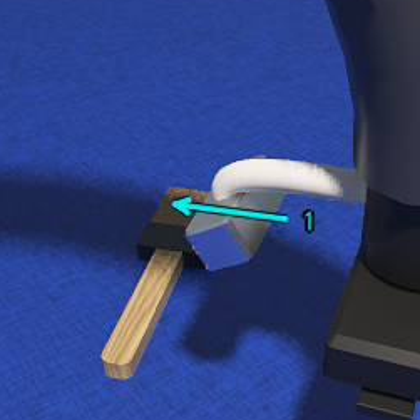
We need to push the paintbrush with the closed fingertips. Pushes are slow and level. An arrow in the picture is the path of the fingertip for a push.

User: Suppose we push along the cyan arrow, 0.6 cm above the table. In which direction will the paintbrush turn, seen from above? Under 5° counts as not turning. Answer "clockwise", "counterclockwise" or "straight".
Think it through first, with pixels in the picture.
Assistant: The push goes from (285, 219) to (175, 204).
In the picture, it goes mostly left.
The center of mass is at (170, 256).
The push's line passes above the center of mass.
Pushing left, above the center of mass, turns it counterclockwise.
Answer: counterclockwise
